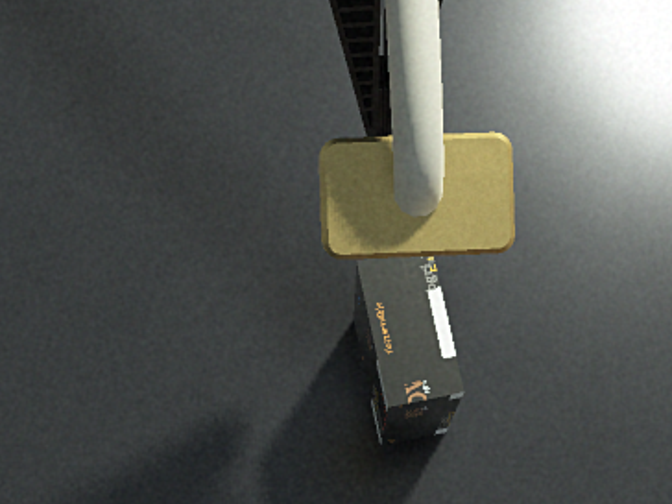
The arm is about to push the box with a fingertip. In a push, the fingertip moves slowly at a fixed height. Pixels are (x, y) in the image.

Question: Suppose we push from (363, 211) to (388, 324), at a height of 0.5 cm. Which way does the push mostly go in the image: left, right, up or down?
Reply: down

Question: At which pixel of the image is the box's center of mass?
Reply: (404, 352)

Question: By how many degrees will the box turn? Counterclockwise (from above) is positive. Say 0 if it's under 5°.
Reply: 0
